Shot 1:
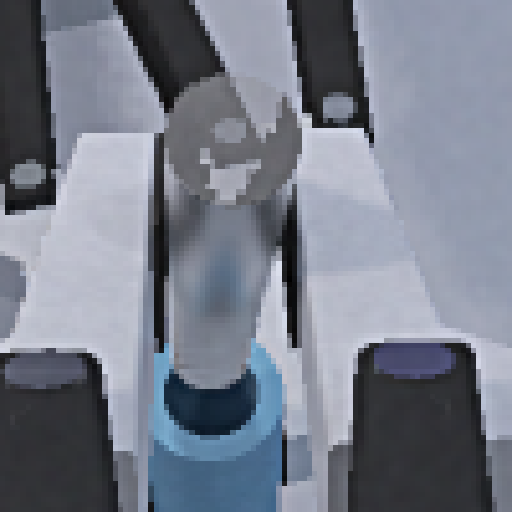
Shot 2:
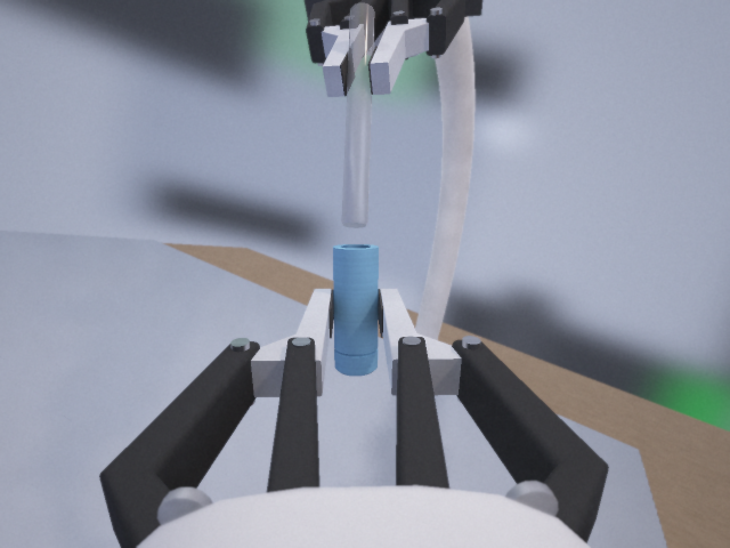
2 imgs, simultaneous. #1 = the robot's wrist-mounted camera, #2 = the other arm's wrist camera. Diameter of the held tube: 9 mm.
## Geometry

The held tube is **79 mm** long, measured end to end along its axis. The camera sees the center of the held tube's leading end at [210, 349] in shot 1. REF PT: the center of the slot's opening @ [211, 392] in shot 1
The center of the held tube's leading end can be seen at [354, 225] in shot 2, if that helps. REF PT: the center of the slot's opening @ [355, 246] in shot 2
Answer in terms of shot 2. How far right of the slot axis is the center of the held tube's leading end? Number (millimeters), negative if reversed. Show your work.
Leading end at [354, 225], slot at [355, 246]
Gap along the axis ≈ 7.5 mm
Pushed straight in, it lands at [354, 247]
Its miss has a component of 1.1 px left
Scale that way ≈ 2.87 px/mm
Offset = 1.1 / 2.87 = 0.4 mm
=> -0.4
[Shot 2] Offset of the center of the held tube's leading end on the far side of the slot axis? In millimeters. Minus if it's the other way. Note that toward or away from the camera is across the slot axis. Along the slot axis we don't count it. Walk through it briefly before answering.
Shot 2: leading end at [354, 225], slot at [355, 246]
Shot 1: leading end at [210, 349], slot at [211, 392]
Let g be the gap along the axis, d the offset away from shot 2's camera, and s the offset to the right in shot 2
s ≈ -0.4 mm
In shot 2 it looks 7.3 mm out along the axis: 0.99 g + 0.12 d = 7.3
In shot 1 it looks 4.6 mm out along the axis: 0.43 g - 0.88 d - 0.19 s = 4.6
Solving: g = 7.5 mm, d = -1.5 mm
=> -1.5
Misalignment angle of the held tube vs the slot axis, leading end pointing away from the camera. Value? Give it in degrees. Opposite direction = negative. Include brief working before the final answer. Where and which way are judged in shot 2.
If it were straight, the held tube would be seen about 86° from end-on
It's seen about 103° from end-on
Its rear end leans 103 - 86 = 17° farther from the camera, so its leading end points closer to the camera
=> -17
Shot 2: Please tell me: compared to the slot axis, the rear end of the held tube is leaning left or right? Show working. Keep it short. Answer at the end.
Leading end at [354, 225]
50 mm back along its center line: [359, 88]
If it were straight, that would be at [353, 67]
The difference has a component of 5.8 px right
At about 2.96 px/mm, that's 5.8 / 2.96 = 2.0 mm
Its rear end leans asin(2.0 / 50) = 2° that way, so its leading end points left
=> right
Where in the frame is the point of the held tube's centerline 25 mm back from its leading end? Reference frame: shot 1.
[215, 303]
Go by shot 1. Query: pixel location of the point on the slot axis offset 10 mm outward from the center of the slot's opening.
[209, 351]
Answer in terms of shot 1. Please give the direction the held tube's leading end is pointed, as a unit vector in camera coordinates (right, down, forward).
[-0.04, 0.30, 0.95]
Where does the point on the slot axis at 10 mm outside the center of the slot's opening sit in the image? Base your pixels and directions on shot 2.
[355, 217]
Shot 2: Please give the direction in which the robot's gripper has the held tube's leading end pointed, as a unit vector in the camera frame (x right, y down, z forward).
[-0.03, 0.99, -0.11]
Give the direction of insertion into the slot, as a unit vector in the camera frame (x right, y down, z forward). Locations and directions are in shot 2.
[0.00, 0.98, 0.19]
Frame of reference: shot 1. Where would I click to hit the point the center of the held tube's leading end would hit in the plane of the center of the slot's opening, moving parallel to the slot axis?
[211, 380]
